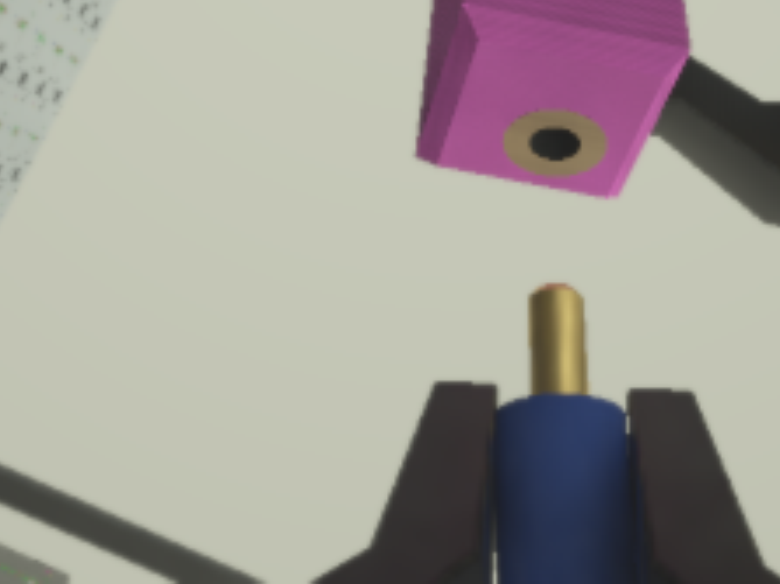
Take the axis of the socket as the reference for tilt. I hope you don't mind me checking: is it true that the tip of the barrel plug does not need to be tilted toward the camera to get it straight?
Yes
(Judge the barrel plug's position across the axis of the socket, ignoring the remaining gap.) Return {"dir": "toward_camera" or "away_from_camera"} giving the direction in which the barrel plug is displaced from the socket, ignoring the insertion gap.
{"dir": "away_from_camera"}
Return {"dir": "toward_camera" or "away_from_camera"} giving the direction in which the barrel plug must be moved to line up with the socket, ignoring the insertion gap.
{"dir": "toward_camera"}
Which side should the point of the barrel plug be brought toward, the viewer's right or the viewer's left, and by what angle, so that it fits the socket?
The viewer's right, 2°
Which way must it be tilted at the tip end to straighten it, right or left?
right
